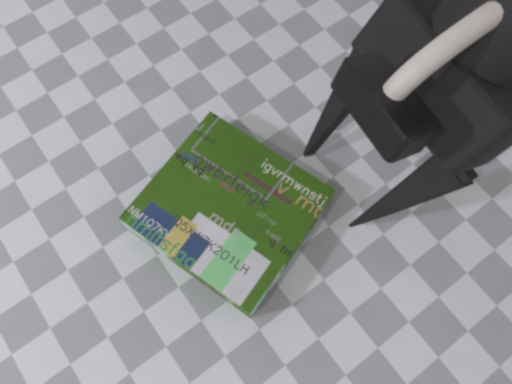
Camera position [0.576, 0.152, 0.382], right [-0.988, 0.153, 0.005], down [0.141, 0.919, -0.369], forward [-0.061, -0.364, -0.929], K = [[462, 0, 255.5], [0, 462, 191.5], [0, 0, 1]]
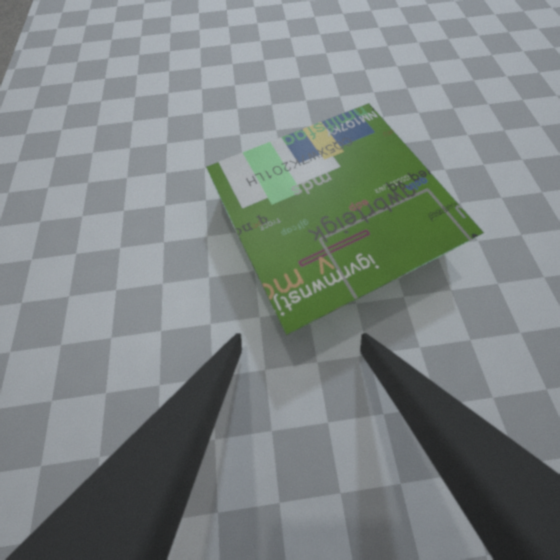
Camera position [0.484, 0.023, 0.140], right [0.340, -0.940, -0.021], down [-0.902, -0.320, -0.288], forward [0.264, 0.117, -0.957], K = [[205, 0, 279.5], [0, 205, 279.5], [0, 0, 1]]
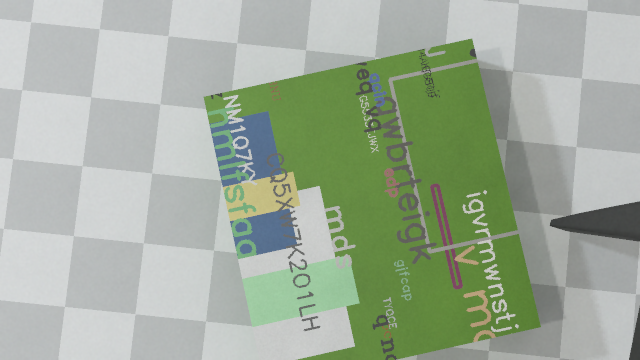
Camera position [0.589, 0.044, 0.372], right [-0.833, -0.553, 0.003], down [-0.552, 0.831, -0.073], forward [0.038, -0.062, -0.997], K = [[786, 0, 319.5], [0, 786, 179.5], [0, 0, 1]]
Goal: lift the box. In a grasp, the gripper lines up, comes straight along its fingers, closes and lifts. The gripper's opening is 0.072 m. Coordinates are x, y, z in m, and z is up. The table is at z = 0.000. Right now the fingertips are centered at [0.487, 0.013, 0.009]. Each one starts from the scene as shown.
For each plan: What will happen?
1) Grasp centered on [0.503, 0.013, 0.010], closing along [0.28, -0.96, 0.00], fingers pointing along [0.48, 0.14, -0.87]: It slips out as the fingers close.
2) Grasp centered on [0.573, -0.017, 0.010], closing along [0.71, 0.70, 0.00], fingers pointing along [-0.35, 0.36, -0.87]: A finger hits the box on the way in.
